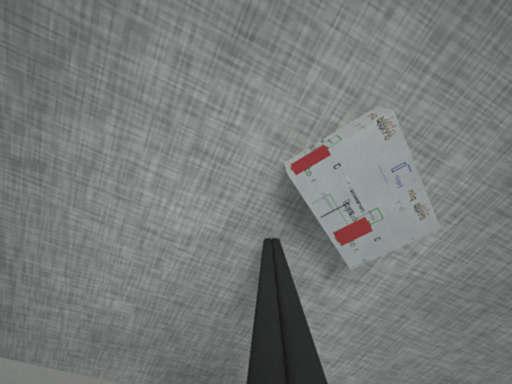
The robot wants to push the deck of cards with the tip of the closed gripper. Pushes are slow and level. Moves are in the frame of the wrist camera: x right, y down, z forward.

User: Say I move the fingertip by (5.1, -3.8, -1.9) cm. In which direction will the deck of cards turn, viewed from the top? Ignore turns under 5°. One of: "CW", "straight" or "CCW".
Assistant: CW

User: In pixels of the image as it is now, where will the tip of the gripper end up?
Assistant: (360, 182)

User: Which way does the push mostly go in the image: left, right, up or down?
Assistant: right

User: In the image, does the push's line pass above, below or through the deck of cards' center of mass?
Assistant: Above it
